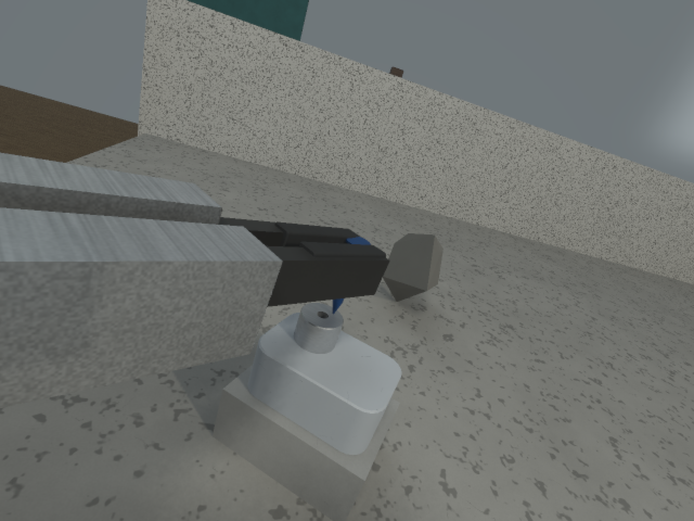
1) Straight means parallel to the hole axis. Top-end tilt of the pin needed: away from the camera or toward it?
The top end needs tilting 2° away from the camera.
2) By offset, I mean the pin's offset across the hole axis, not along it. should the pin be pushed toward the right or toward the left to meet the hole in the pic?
toward the left
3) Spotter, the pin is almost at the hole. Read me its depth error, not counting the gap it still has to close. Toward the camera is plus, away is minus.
-2.8 mm
